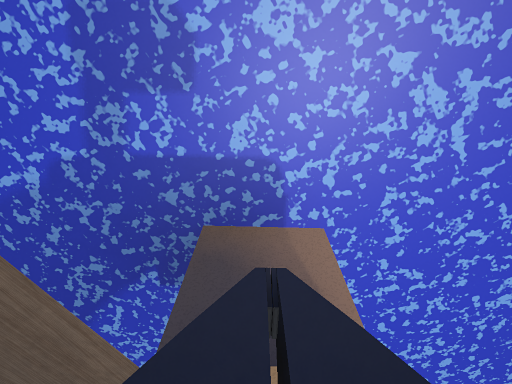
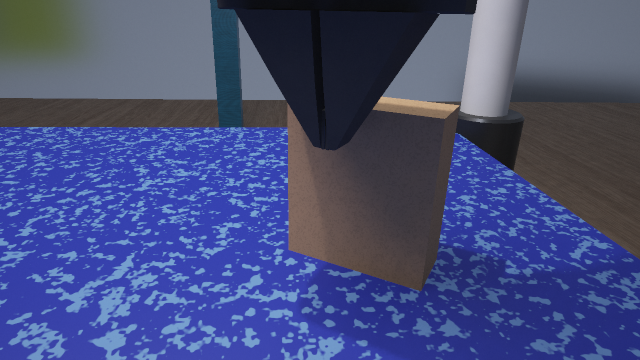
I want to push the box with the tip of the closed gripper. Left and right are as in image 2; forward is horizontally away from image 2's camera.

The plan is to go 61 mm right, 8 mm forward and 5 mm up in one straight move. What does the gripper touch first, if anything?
The box
